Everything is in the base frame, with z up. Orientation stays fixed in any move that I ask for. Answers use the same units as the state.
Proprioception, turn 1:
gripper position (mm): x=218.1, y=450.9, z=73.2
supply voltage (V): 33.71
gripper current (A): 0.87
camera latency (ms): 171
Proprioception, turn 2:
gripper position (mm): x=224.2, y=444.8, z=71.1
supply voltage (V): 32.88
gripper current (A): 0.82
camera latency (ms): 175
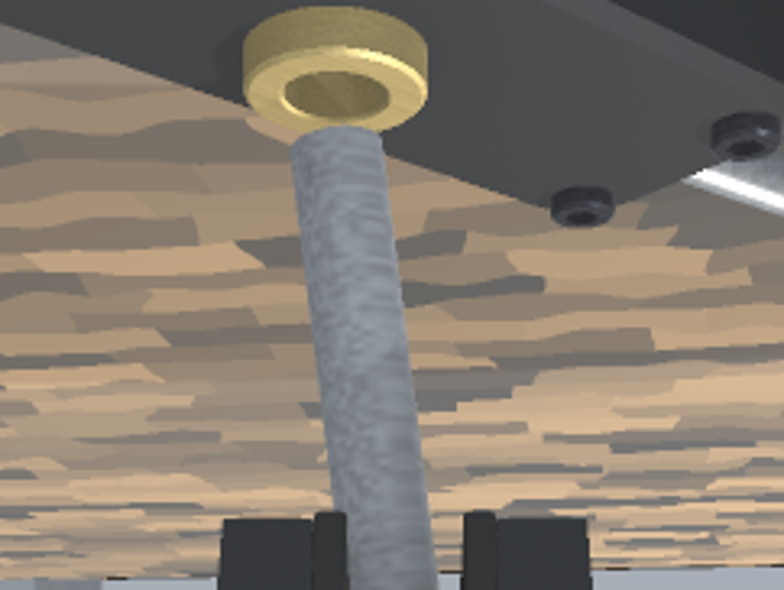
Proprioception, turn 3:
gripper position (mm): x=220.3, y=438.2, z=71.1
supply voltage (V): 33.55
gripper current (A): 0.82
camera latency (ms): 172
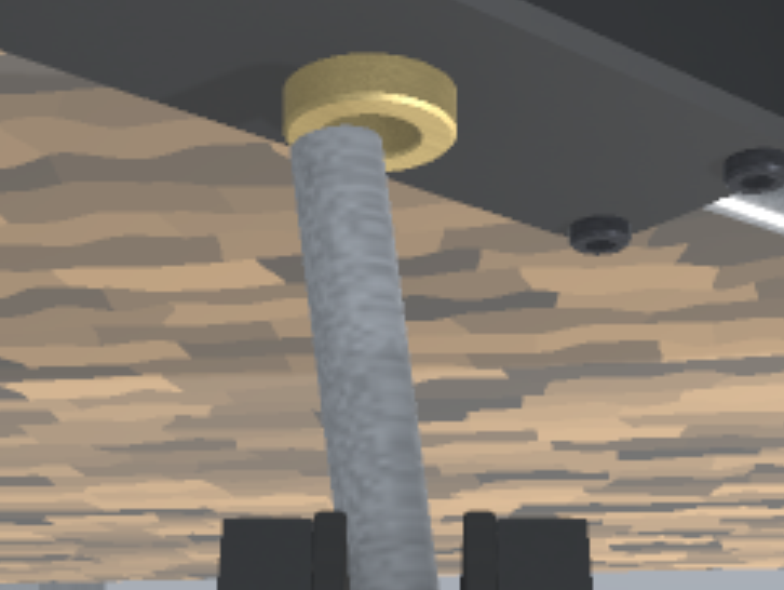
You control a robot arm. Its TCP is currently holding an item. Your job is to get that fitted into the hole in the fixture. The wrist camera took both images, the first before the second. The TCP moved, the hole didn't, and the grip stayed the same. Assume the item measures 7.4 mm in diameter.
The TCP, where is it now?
x=220.3, y=438.2, z=71.1
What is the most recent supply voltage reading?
33.55 V
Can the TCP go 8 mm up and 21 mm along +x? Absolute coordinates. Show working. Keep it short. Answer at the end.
Now at x=220.3, y=438.2, z=71.1
Move by x=21.0, y=0.0, z=8.0
x: 220.3 + 21.0 = 241.3
y: 438.2 + 0.0 = 438.2
z: 71.1 + 8.0 = 79.1
Answer: x=241.3, y=438.2, z=79.1
